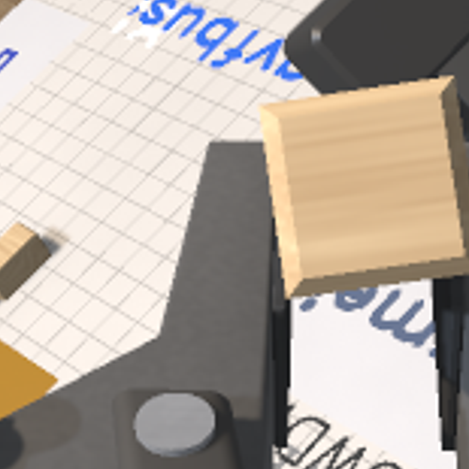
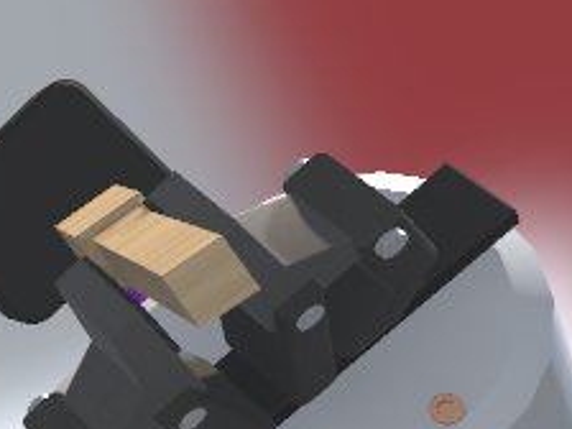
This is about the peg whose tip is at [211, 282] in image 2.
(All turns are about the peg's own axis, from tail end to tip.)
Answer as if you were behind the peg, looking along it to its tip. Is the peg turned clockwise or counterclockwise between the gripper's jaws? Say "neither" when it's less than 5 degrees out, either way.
Counterclockwise
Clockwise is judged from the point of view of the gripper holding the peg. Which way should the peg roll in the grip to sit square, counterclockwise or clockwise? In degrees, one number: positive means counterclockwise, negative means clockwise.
-9
